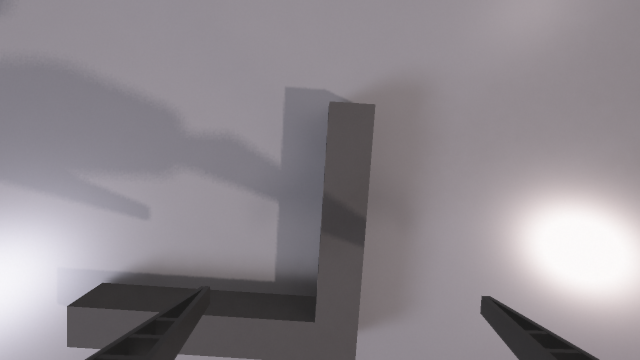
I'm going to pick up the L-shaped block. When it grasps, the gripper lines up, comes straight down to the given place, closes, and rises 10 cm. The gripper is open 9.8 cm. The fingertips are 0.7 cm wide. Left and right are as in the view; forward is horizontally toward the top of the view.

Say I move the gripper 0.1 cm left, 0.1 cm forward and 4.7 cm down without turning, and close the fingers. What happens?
It's held firmly, and lifts cleanly.
